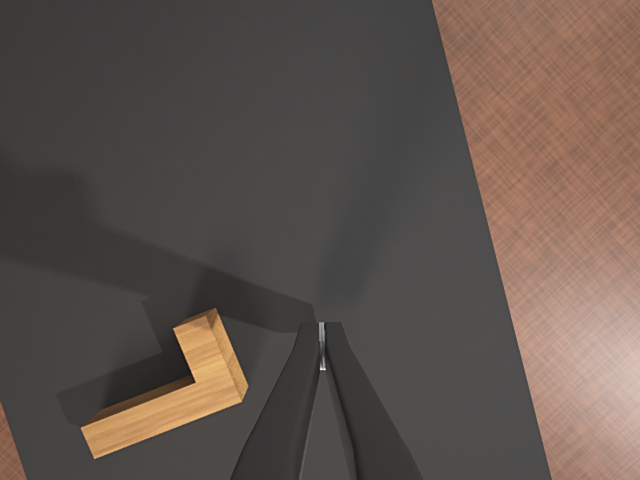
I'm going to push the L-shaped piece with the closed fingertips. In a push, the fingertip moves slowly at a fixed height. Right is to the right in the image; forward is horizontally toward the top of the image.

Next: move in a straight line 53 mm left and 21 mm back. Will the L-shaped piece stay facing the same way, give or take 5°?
Yes
